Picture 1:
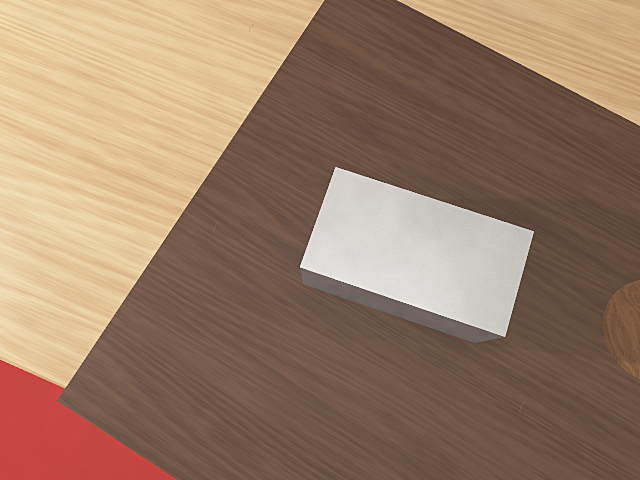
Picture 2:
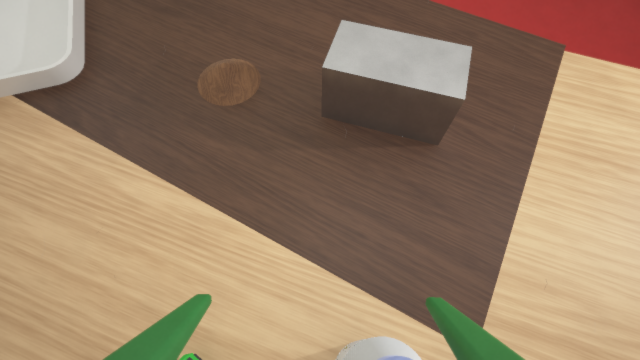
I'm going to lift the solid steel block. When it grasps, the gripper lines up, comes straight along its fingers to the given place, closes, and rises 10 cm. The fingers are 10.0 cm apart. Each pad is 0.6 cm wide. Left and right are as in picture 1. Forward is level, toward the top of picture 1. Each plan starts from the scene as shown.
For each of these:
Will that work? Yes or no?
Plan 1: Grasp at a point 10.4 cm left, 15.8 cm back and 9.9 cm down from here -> No
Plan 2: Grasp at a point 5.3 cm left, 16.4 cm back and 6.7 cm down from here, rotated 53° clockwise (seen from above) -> No
